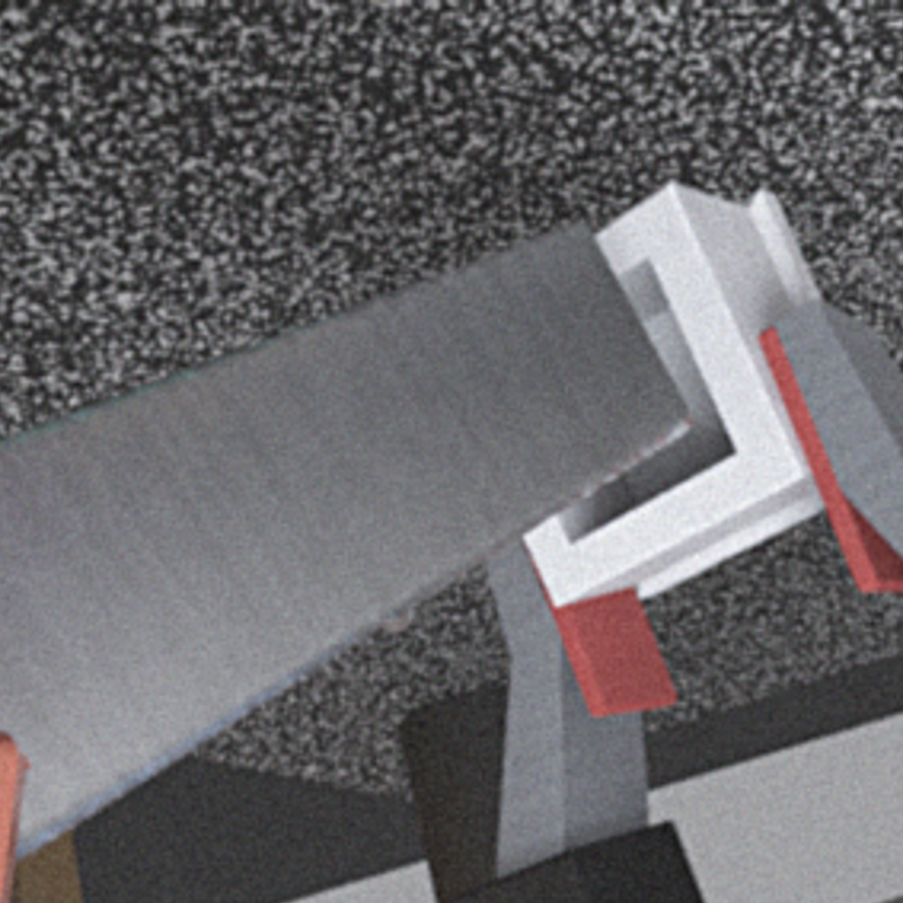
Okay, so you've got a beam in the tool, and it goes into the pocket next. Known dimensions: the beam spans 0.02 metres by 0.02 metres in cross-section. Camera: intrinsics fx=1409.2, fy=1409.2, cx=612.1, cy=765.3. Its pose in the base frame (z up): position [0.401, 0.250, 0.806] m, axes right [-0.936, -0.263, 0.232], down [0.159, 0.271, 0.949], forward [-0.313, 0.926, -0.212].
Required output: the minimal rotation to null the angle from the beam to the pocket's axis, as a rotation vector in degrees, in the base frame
[11, 7, -12]
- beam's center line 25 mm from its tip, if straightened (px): (409,367)
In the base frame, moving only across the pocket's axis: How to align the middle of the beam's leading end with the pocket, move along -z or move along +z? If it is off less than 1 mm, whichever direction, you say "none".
+z
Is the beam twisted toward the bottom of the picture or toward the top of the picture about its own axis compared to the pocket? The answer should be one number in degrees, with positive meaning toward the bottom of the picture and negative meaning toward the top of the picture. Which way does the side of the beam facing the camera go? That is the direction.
+1
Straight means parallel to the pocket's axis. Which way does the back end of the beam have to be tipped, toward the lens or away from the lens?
Toward the lens
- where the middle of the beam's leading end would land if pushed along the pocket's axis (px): (610,374)
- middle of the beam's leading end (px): (563,372)
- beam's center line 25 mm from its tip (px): (391,460)
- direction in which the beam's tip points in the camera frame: [0.51, -0.48, 0.72]
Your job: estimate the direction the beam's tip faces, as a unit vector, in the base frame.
[-0.78, 0.40, -0.48]
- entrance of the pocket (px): (607,406)
